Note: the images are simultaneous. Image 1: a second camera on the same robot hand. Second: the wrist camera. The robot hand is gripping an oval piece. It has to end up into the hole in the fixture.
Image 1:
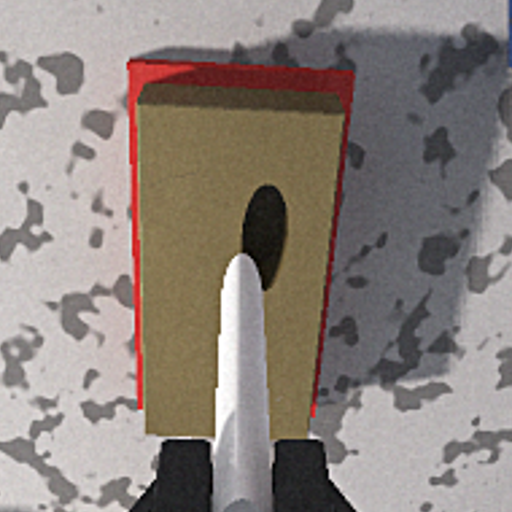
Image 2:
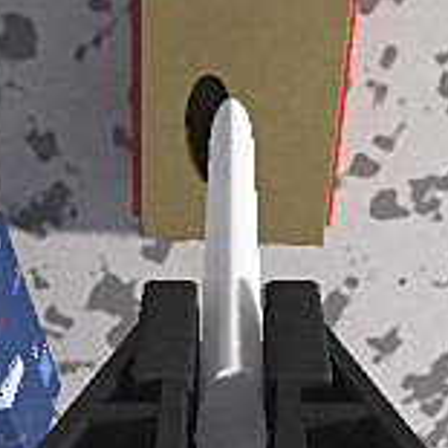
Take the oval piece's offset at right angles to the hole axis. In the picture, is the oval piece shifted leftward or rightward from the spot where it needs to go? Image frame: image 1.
It's shifted leftward.

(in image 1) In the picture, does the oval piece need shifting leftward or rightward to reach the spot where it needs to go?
It needs shifting rightward.

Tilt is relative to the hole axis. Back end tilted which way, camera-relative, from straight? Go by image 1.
Toward the camera.

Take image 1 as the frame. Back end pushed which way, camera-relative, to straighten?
Away from the camera.

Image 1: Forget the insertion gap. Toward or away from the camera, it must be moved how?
Toward the camera

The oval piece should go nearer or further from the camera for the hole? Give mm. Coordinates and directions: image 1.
Nearer, 4 mm.

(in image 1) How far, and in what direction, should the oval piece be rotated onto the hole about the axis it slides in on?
3 degrees clockwise
